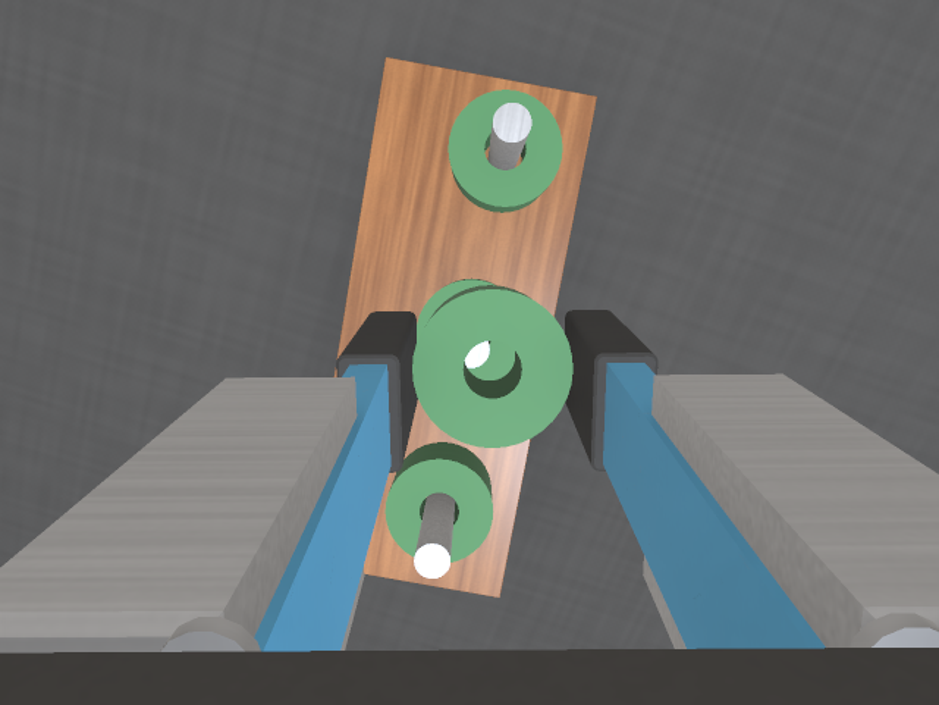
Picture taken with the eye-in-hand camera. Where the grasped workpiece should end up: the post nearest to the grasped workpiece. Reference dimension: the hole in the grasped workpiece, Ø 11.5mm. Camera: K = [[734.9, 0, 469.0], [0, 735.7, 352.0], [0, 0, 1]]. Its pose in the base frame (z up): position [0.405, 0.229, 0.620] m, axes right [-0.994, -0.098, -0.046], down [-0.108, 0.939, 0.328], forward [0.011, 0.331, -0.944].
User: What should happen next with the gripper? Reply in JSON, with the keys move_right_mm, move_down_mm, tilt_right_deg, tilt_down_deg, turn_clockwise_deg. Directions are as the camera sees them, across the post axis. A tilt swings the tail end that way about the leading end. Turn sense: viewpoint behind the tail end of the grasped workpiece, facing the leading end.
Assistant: {"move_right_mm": -4.2, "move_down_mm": -0.6, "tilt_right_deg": 0, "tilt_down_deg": -1, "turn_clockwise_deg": 0}

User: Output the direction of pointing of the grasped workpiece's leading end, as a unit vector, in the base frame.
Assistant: [0.02, 0.21, -0.98]

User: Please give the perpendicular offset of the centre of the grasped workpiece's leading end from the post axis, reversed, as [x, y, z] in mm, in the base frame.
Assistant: [4.3, -0.1, 0.0]

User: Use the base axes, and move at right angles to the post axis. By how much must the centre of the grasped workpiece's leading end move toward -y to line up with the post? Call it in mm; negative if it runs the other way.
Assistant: 0

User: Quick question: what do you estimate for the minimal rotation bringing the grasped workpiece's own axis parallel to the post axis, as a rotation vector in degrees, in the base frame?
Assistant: [1, 0, 0]

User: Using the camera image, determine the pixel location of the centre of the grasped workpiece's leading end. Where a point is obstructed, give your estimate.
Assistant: [489, 355]

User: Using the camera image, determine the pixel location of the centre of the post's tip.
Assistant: [470, 349]

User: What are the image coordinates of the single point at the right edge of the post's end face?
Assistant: [489, 349]

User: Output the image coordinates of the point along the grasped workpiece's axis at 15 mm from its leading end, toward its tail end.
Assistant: [491, 365]

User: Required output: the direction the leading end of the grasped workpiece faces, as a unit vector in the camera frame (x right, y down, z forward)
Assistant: [0.00, -0.13, 0.99]

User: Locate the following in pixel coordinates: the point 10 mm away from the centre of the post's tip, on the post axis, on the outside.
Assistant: [470, 354]

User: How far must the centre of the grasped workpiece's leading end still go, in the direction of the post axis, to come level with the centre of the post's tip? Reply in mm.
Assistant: Unclear from nearly end-on: probably 2 to 20 mm. A look from the side would help.

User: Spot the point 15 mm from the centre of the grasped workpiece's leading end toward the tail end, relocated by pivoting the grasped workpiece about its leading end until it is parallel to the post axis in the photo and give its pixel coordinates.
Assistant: [491, 364]
